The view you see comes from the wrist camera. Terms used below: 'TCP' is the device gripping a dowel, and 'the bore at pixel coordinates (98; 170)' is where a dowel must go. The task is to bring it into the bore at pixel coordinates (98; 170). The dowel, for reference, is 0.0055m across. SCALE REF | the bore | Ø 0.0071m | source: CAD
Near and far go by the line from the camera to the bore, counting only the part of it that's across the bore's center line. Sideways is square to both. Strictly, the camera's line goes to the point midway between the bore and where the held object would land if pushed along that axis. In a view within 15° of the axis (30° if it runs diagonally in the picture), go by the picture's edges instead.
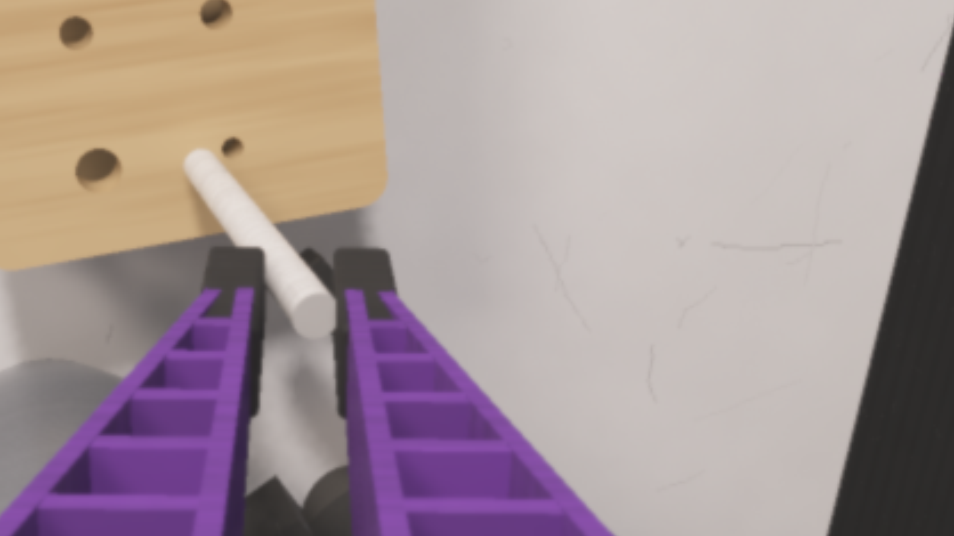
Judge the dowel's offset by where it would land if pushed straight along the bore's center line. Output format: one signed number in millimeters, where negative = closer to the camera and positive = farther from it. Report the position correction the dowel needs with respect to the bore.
-7.6

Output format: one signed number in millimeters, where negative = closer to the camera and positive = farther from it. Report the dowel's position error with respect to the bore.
7.6

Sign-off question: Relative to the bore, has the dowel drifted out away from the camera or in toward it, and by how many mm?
Out away from the camera, 7.6 mm

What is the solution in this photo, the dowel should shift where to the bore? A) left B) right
A

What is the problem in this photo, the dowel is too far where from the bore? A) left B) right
B
